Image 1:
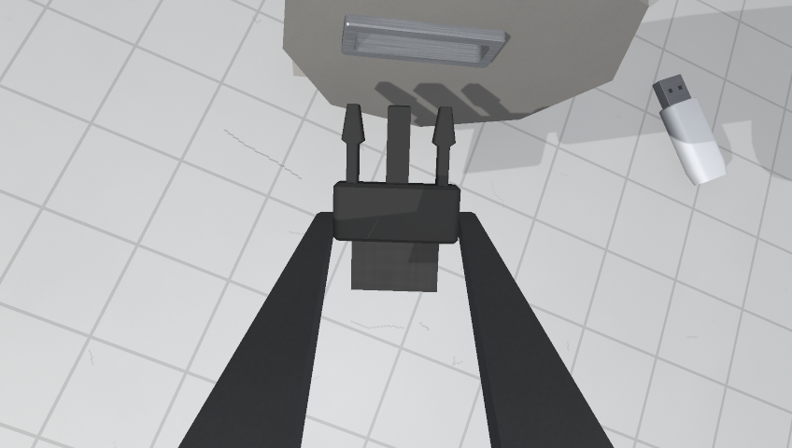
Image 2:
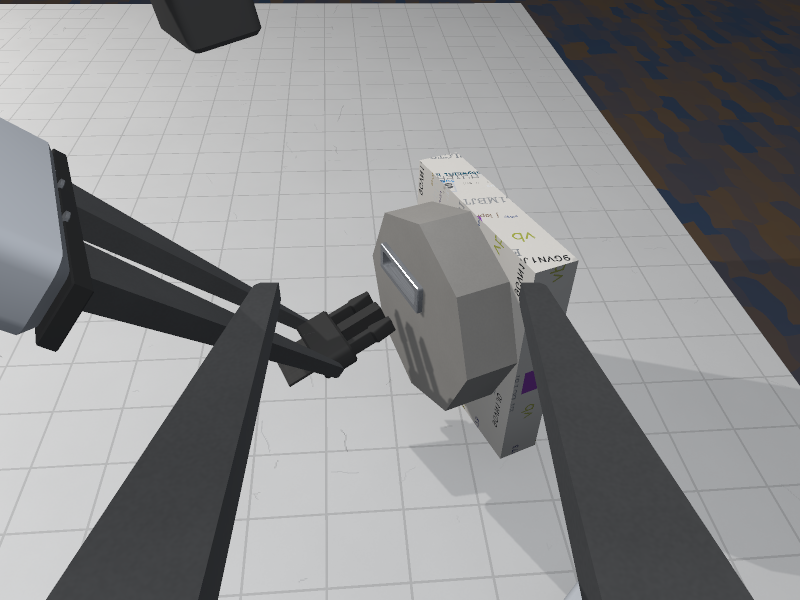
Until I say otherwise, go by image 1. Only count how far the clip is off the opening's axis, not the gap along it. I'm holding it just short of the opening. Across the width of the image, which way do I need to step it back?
To the right.
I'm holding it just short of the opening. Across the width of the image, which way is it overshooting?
To the left.
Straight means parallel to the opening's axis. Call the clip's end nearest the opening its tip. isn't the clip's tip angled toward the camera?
yes
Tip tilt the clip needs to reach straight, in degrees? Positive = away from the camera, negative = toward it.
+19°
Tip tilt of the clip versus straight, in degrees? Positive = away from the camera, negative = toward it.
-19°
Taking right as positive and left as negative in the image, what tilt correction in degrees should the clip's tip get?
-2°
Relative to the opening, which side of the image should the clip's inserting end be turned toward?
Left
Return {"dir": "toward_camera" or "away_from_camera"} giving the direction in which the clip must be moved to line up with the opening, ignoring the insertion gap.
{"dir": "toward_camera"}
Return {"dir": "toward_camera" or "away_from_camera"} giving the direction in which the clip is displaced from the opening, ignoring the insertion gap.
{"dir": "away_from_camera"}
